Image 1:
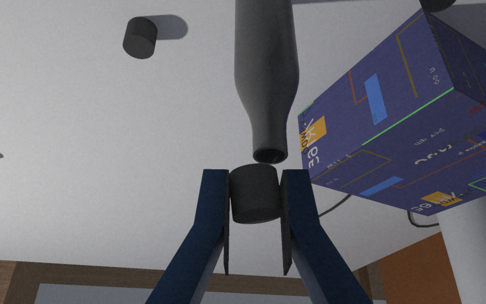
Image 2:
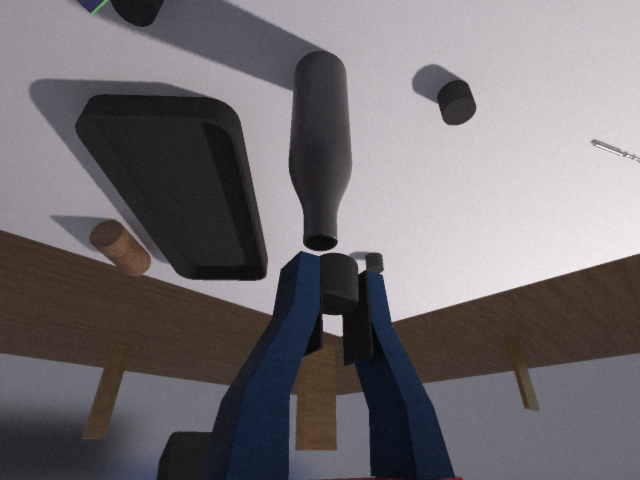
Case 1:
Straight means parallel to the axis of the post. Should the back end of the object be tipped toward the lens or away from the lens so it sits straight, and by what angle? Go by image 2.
Away from the lens, 7°
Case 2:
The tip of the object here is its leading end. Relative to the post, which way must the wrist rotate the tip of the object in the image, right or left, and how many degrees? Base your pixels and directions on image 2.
Left, 4 degrees
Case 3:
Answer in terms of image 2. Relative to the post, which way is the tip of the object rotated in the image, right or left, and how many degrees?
Right, 4 degrees
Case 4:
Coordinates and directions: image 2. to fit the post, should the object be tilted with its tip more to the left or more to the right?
left
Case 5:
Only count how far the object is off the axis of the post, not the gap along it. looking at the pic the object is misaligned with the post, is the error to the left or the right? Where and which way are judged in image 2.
to the right
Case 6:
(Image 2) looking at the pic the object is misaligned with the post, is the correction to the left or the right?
to the left
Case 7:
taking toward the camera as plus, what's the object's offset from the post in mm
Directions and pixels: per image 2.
-4.4 mm
